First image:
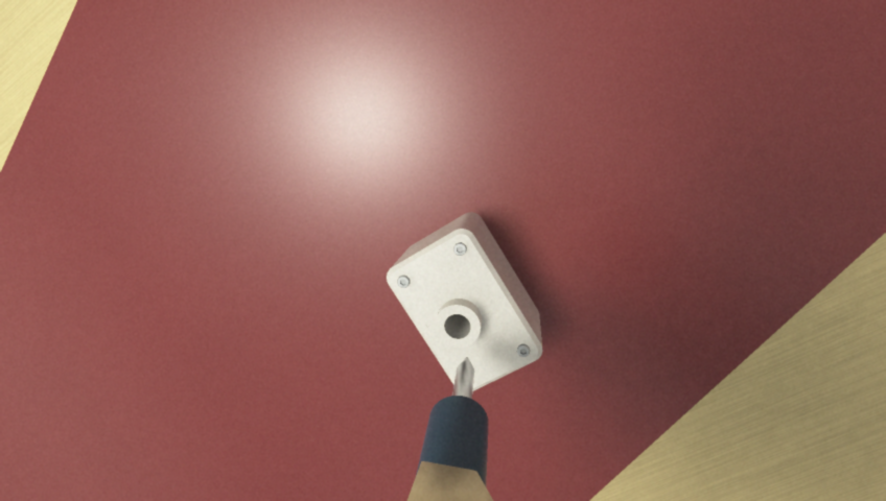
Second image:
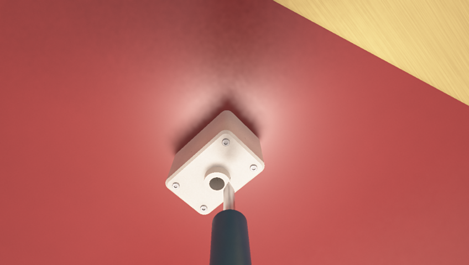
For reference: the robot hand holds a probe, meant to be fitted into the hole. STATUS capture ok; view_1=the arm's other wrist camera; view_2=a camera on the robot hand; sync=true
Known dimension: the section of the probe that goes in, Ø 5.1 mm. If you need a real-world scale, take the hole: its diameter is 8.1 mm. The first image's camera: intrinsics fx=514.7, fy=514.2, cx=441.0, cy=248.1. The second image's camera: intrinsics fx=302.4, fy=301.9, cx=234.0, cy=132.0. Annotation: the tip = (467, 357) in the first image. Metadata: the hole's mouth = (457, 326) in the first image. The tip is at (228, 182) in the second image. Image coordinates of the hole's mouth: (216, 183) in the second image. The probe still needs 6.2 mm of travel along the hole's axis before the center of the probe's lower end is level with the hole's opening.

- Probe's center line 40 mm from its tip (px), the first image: (455, 443)
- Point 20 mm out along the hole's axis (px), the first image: (448, 355)
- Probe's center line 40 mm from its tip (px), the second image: (229, 238)
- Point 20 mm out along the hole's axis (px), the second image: (215, 208)
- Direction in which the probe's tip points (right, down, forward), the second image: [-0.03, -0.37, 0.93]
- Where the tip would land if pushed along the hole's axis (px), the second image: (228, 175)
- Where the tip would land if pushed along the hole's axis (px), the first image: (469, 348)
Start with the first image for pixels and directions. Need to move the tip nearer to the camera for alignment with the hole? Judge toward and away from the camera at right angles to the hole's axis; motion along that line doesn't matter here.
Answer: Yes
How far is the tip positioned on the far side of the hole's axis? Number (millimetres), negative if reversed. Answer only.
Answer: 6
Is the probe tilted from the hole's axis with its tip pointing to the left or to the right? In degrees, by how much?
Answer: Left, 3 degrees
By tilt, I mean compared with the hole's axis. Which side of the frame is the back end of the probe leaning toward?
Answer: Right
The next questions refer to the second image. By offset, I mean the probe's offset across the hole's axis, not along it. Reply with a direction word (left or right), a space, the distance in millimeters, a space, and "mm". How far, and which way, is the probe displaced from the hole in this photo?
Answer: right 6 mm
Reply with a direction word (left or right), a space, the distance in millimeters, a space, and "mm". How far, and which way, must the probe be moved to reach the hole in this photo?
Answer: left 6 mm
